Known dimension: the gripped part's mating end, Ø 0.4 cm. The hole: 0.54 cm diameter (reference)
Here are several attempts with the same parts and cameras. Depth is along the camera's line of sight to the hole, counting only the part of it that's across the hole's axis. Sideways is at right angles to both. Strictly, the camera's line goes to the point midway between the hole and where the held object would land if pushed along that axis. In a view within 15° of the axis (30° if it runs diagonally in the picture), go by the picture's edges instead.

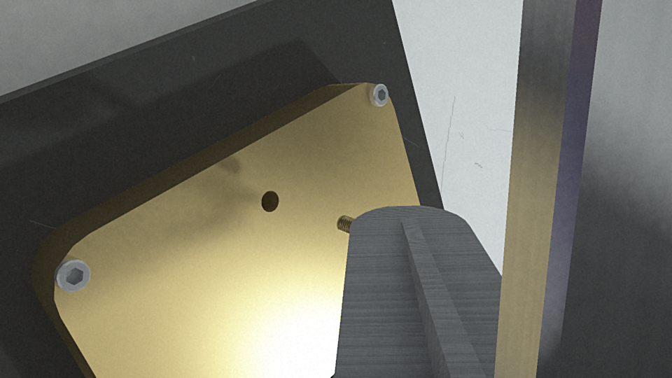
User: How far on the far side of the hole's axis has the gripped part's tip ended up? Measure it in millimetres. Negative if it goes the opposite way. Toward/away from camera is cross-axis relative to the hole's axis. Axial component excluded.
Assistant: +8.6
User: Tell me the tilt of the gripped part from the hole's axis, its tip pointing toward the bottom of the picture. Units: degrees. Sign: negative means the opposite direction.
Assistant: -7
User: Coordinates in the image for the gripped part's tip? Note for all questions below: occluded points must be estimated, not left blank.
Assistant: [342, 222]
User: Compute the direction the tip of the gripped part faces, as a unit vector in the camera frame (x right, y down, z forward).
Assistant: [-0.68, -0.23, 0.69]

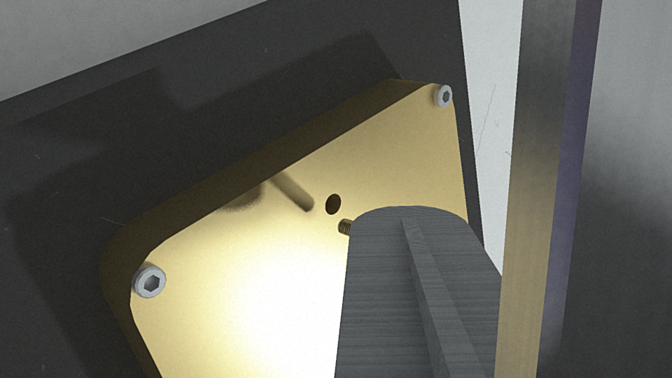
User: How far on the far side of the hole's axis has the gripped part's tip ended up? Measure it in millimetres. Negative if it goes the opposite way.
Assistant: -0.5
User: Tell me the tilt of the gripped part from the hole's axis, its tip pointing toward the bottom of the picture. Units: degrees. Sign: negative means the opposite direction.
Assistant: +1
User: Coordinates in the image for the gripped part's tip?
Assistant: [343, 226]
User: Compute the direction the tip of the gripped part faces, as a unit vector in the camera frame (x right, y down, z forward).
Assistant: [-0.67, -0.19, 0.72]

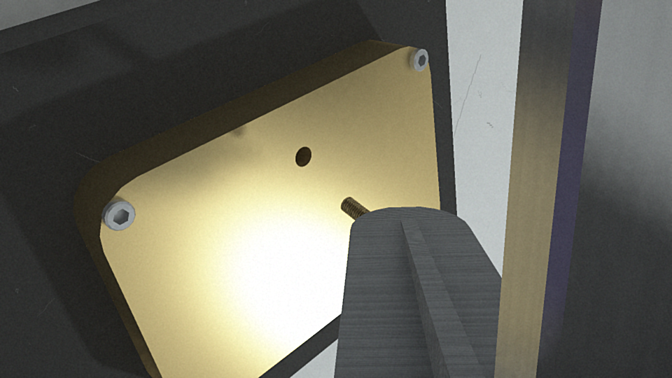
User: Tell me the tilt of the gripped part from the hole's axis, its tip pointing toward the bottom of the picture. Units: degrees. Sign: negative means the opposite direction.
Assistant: -10
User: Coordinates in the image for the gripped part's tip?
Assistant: [346, 203]
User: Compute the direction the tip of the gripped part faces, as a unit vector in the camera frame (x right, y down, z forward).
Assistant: [-0.62, -0.47, 0.64]

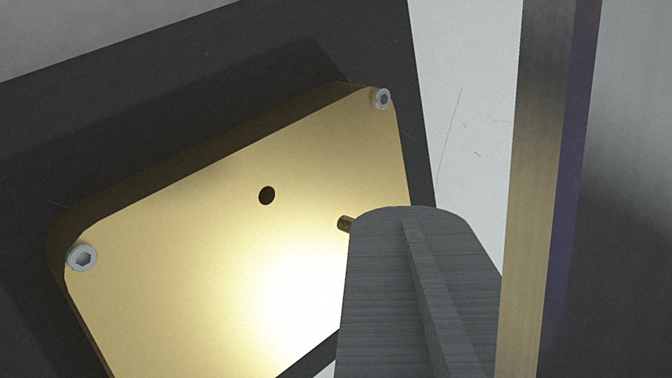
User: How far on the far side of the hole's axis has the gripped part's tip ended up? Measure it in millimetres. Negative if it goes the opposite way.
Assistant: +2.2
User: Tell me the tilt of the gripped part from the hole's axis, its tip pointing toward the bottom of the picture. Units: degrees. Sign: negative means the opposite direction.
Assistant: +2
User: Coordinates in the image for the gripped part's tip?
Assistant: [342, 222]
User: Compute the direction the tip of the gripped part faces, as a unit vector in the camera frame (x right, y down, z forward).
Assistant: [-0.68, -0.23, 0.69]

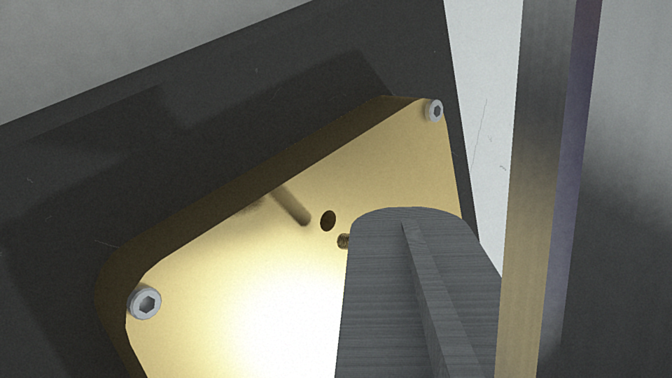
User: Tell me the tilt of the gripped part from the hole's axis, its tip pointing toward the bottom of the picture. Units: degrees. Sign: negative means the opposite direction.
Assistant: +9
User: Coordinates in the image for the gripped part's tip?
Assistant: [342, 241]
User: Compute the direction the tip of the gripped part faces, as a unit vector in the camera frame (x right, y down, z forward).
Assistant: [-0.69, -0.01, 0.73]

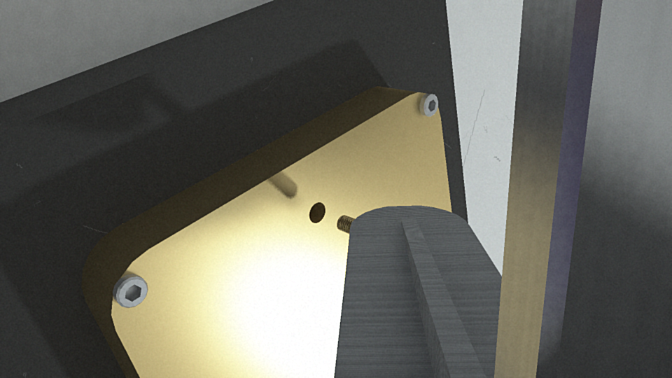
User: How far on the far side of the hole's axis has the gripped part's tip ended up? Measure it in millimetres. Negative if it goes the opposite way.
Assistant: 0.0
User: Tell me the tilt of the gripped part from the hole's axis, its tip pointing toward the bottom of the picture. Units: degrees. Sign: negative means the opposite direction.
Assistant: 0
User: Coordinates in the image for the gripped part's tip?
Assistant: [342, 222]
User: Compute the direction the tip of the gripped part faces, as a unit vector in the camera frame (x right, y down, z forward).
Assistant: [-0.68, -0.23, 0.69]

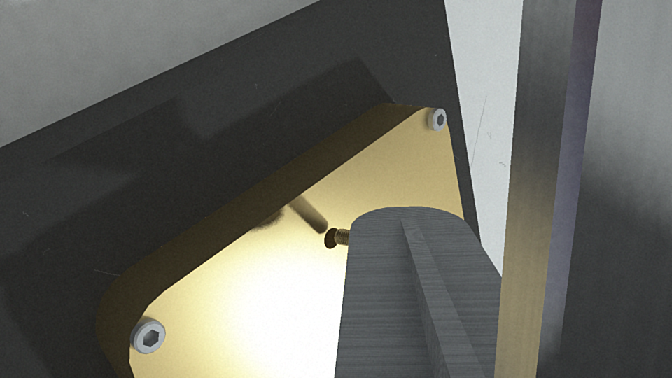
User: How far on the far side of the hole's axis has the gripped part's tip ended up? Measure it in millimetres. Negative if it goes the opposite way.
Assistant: -0.9
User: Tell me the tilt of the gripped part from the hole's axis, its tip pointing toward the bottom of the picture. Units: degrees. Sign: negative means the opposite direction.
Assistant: +7
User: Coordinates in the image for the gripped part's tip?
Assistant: [339, 236]
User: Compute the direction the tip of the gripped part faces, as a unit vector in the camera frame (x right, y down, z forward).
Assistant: [-0.73, -0.07, 0.68]

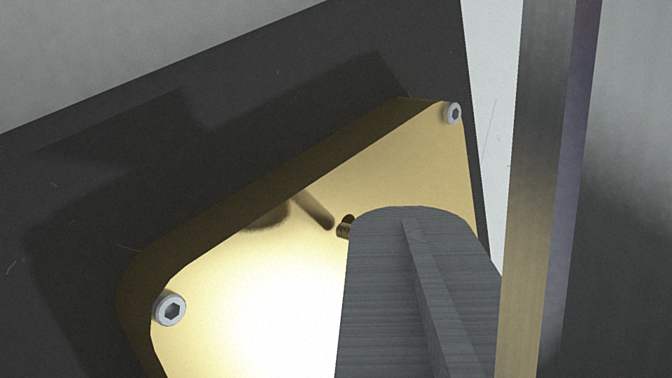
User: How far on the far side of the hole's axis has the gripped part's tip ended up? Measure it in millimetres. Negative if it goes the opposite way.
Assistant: -4.0
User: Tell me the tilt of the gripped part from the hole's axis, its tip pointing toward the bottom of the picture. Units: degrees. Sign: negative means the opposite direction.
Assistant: +3
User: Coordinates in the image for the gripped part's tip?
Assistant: [340, 230]
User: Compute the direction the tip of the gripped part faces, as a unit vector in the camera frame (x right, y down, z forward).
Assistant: [-0.71, -0.14, 0.69]
